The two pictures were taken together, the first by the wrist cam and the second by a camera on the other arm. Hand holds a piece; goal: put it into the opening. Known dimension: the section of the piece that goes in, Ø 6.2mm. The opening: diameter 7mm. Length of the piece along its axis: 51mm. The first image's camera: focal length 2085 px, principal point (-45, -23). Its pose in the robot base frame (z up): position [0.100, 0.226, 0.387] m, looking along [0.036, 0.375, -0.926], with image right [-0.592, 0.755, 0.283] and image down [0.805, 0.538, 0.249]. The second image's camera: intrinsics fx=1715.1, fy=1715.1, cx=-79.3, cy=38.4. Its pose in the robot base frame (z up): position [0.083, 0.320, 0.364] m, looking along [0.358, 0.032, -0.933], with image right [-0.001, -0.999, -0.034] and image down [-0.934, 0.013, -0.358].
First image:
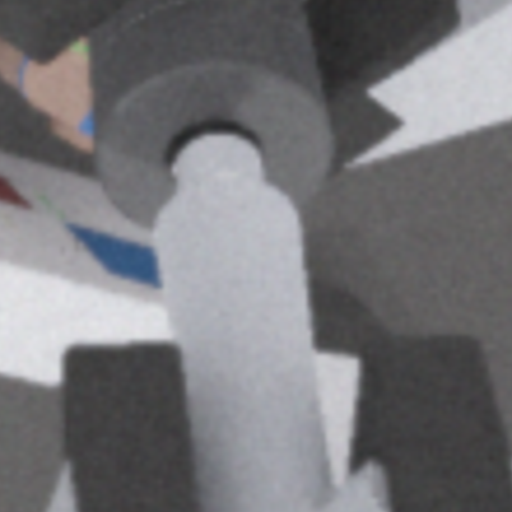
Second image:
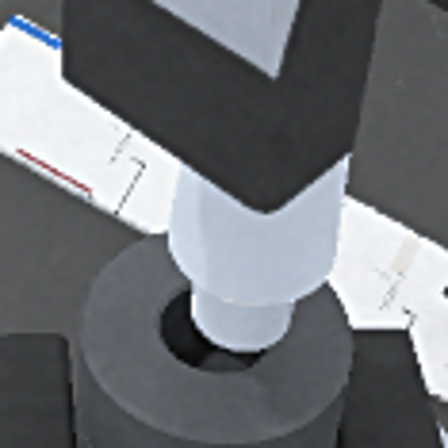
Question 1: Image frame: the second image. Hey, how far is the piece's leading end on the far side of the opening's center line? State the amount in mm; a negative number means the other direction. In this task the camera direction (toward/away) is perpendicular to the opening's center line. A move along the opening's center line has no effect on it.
-1

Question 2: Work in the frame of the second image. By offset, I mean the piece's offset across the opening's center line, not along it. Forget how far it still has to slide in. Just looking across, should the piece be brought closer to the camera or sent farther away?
farther away

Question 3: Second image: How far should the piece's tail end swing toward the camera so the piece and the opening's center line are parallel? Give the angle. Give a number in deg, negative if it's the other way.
0
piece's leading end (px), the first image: (217, 165)
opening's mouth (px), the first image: (213, 158)
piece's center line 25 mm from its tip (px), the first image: (252, 428)
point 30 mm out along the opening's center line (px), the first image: (257, 477)
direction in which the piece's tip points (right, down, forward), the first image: [0.01, -0.58, 0.81]
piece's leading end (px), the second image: (240, 313)
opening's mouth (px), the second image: (215, 325)
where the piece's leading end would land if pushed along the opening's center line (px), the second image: (236, 340)
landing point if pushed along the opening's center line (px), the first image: (214, 140)
